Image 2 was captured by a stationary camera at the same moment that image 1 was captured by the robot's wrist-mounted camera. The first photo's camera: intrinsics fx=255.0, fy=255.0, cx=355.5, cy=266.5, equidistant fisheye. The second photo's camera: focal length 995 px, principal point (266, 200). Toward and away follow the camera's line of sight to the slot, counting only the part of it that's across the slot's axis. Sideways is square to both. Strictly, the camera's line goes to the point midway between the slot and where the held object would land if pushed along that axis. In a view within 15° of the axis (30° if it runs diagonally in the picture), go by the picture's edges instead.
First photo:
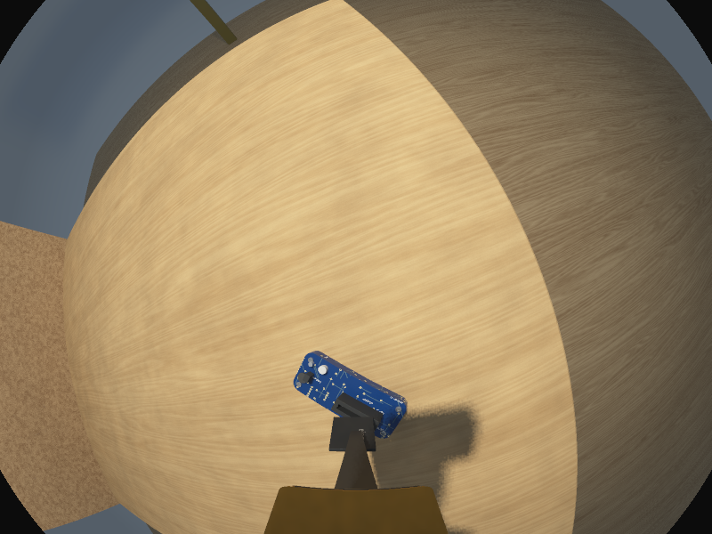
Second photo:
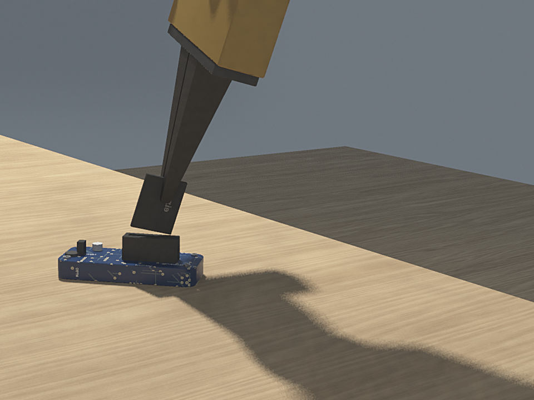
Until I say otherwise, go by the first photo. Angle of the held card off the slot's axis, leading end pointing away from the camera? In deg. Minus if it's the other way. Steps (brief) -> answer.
Leading end at (353, 418)
10 mm back along its center line: (352, 427)
If it were straight, that would be at (348, 424)
The difference has a component of 0.1 px farther from the camera
At about 1.4 px/mm, that's 0.1 / 1.4 = 0.1 mm
Its rear end leans asin(0.1 / 10) = 1° that way, so its leading end points closer to the camera
Final answer: -1
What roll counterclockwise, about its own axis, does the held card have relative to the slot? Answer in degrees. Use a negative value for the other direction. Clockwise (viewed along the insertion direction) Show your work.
Across its leading end, its midline runs from (333, 417) to (372, 418)
Matched to the slot, that would run from (335, 411) to (370, 424)
So it's rolled about 26° counterclockwise
Final answer: 26
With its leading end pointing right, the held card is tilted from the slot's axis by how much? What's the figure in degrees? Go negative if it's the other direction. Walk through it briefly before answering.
Leading end at (353, 418)
10 mm back along its center line: (352, 427)
If it were straight, that would be at (348, 424)
The difference has a component of 4.9 px right
At about 1.69 px/mm, that's 4.9 / 1.69 = 2.9 mm
Its rear end leans asin(2.9 / 10) = 17° that way, so its leading end points left
Final answer: -17
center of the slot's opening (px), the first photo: (354, 416)
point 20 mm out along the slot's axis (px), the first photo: (345, 430)
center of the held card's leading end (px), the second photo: (150, 230)
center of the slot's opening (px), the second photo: (151, 235)
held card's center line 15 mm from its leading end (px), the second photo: (158, 206)
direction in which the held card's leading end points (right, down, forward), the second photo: [-0.31, 0.92, 0.25]
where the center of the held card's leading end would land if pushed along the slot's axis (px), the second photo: (150, 235)
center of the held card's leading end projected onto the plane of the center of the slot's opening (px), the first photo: (354, 416)
